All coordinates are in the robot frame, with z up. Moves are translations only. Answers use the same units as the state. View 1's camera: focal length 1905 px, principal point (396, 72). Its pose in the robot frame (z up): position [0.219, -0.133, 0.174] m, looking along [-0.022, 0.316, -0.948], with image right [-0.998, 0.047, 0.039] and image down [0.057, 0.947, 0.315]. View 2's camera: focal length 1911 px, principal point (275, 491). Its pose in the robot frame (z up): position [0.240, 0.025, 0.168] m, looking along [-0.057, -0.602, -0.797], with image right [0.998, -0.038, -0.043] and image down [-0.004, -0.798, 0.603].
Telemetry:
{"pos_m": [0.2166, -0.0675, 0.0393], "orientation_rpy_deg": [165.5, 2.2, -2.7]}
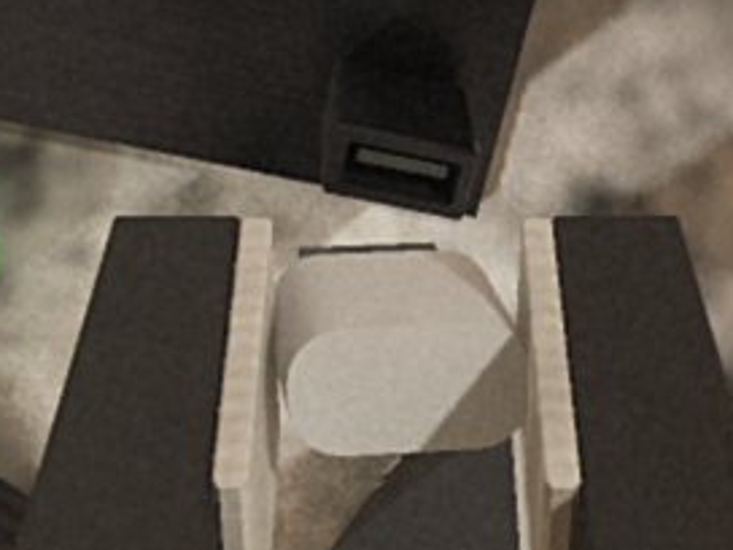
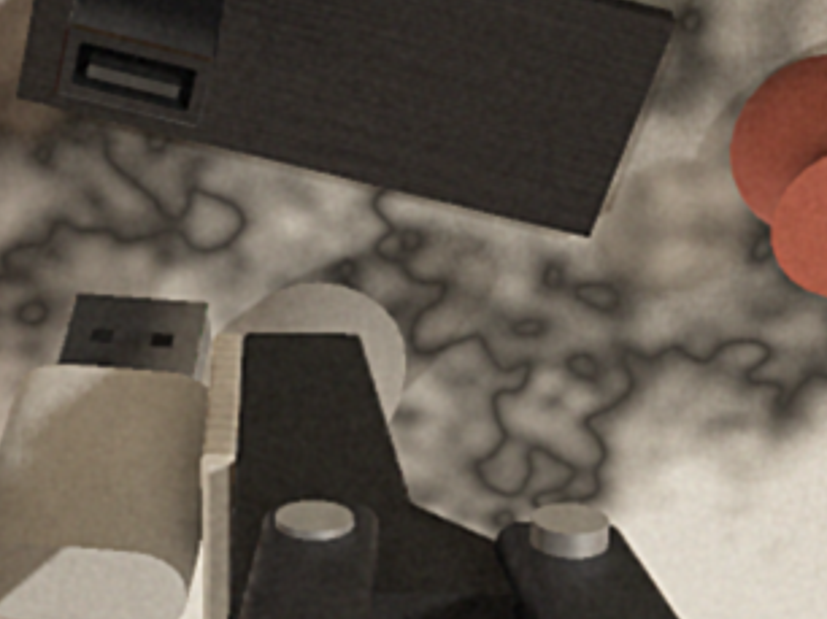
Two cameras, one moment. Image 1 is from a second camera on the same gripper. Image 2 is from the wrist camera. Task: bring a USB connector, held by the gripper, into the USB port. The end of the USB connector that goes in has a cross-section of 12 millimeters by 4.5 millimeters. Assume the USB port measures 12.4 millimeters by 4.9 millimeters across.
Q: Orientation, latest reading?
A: [165.5, 2.2, -2.7]
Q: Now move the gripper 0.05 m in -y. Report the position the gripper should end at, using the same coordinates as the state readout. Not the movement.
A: [0.2166, -0.1175, 0.0393]
